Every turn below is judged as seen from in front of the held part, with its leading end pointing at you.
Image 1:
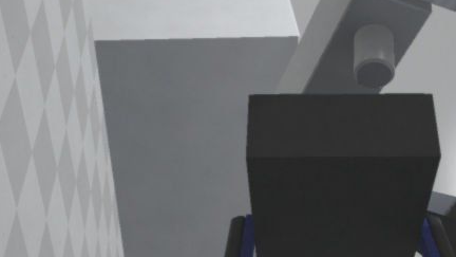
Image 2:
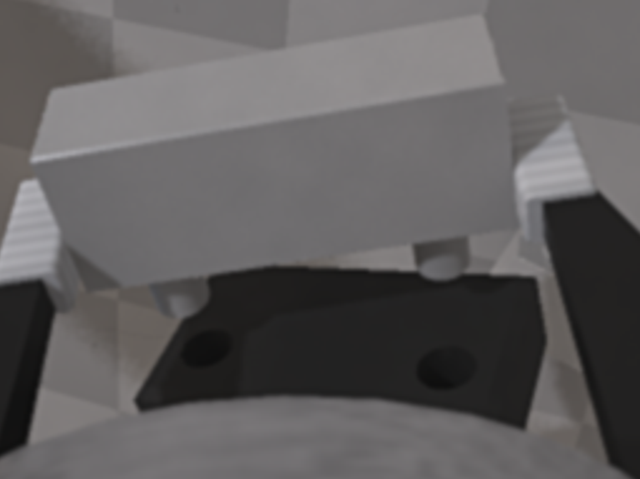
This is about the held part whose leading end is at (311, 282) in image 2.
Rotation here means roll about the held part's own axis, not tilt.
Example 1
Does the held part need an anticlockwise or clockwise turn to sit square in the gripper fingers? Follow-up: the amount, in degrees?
0°
